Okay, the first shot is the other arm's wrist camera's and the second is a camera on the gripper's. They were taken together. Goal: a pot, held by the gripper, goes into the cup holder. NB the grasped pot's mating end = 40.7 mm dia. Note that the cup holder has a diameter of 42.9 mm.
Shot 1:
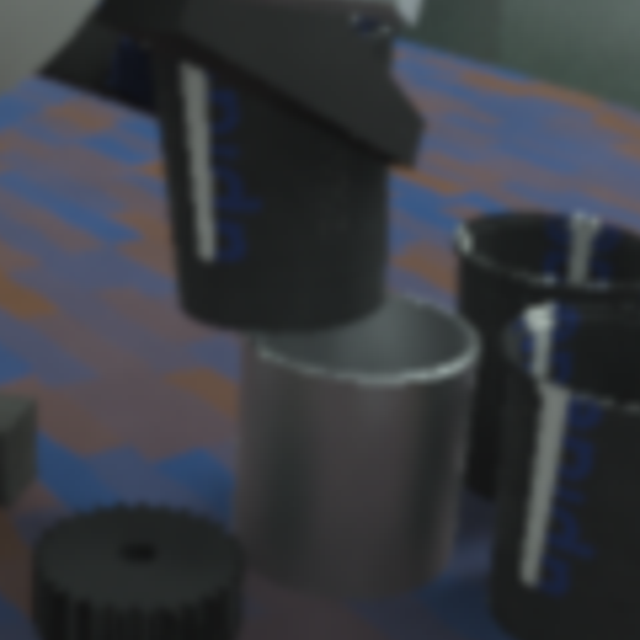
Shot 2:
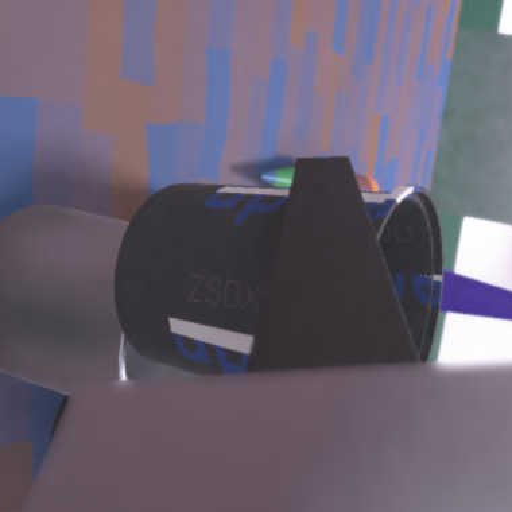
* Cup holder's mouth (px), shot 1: (360, 329)
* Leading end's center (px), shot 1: (282, 298)
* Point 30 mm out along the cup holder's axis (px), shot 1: (371, 178)
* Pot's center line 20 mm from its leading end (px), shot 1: (278, 199)
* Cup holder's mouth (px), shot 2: (187, 331)
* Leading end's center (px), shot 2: (182, 274)
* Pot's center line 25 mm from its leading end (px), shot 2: (278, 290)
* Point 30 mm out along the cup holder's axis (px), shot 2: (298, 363)
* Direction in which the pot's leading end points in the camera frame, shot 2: [-0.92, -0.15, 0.36]
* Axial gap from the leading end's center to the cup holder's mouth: 2.1 mm
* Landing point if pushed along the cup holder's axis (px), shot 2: (174, 272)
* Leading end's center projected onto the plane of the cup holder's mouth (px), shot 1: (282, 308)

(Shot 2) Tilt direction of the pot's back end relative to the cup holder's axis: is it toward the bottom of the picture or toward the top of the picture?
Up

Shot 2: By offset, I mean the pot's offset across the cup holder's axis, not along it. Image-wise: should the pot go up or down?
Down

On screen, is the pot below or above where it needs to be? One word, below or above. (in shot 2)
above

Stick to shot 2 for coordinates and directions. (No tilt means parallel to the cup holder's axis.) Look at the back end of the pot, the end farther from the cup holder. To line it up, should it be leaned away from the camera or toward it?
Away

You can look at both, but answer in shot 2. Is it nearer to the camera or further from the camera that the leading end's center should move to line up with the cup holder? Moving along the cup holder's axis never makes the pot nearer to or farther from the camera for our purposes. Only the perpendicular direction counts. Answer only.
Further

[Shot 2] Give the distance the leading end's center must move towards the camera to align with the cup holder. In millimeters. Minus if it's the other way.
-11.8
